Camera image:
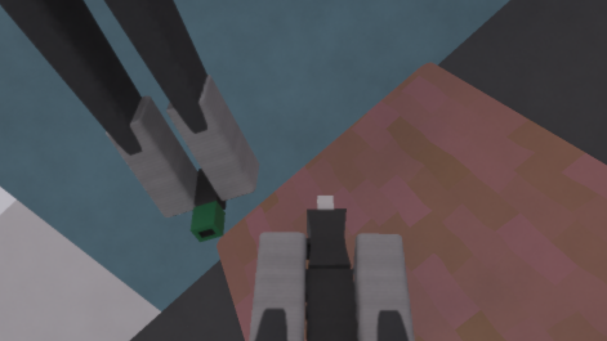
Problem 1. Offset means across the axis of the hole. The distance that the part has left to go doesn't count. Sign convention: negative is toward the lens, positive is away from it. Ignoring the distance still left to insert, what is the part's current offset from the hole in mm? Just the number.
-15
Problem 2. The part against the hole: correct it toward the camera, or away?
away
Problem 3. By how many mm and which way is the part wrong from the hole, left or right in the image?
29 mm right
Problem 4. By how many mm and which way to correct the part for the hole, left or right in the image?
29 mm left
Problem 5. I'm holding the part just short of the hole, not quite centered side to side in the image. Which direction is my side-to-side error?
Rightward.
